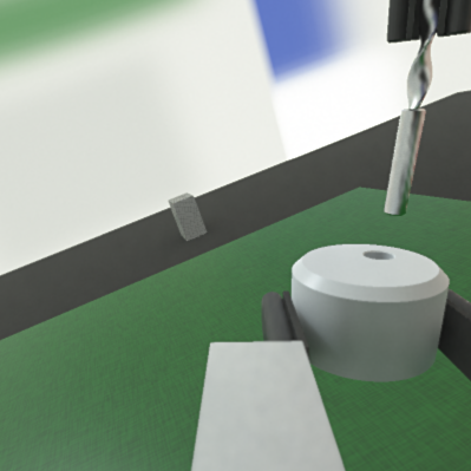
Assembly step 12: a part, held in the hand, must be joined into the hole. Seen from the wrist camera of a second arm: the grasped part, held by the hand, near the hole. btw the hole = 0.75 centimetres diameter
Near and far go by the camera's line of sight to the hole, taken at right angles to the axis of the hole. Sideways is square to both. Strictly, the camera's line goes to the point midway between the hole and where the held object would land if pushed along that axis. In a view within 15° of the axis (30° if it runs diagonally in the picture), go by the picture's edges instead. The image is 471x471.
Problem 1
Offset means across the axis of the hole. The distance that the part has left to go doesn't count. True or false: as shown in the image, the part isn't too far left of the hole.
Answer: True

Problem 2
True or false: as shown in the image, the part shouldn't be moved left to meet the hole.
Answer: False

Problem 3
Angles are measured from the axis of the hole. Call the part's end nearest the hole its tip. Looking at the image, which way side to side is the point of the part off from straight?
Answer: Left

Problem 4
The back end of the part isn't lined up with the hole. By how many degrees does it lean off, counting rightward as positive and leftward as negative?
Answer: +3°

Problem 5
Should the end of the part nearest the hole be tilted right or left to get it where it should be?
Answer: right

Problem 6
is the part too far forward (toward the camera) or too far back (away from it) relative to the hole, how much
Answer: too far back, 36.4 mm

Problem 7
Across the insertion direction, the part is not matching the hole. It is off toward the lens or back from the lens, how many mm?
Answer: Back from the lens, 36.4 mm.

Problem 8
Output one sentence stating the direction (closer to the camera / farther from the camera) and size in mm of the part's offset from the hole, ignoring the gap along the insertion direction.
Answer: The part is 36.4 mm farther from the camera.
